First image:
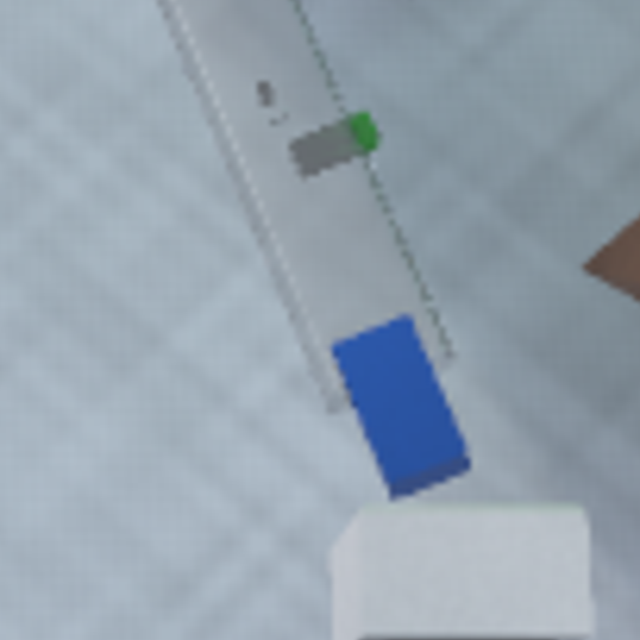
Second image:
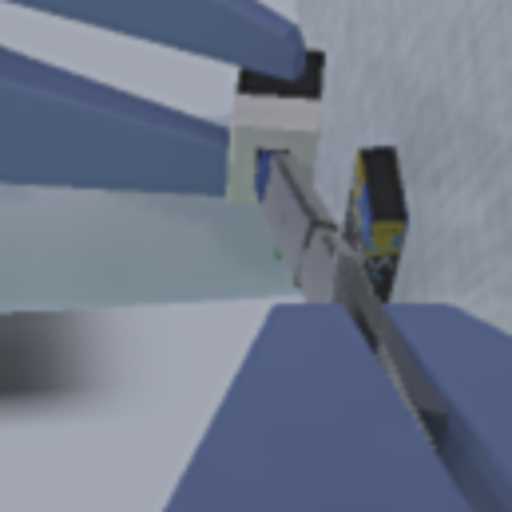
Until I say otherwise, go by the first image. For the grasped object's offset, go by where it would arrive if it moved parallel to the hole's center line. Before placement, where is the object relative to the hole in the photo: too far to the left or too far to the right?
It's too far to the left.
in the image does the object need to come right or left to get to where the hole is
right
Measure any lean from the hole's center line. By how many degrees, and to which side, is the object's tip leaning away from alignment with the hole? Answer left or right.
20 degrees, right
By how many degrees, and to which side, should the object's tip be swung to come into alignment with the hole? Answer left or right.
20 degrees, left
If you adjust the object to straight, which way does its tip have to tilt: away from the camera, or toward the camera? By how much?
Away from the camera, 7 degrees
